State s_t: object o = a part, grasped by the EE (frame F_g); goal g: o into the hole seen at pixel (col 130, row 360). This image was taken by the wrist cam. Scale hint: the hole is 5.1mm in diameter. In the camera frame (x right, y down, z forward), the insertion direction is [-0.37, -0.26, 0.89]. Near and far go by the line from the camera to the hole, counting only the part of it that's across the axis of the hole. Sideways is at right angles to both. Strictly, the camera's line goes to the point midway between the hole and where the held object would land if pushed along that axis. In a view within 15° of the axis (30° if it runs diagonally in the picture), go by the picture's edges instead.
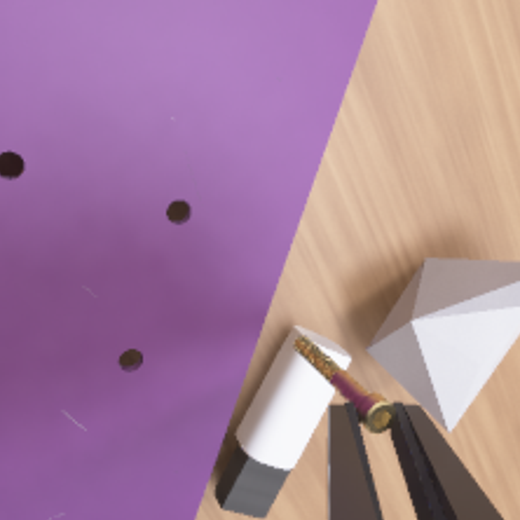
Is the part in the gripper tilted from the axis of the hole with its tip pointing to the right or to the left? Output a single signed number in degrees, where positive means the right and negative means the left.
-0.1
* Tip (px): (301,343)
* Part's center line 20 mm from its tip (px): (348,387)
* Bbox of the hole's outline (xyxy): [118, 349, 143, 371]
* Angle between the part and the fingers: 22.1°
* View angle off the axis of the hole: 27.8°
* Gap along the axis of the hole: 8.6 mm
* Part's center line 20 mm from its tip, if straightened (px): (347,387)
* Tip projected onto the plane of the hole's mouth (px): (285,327)
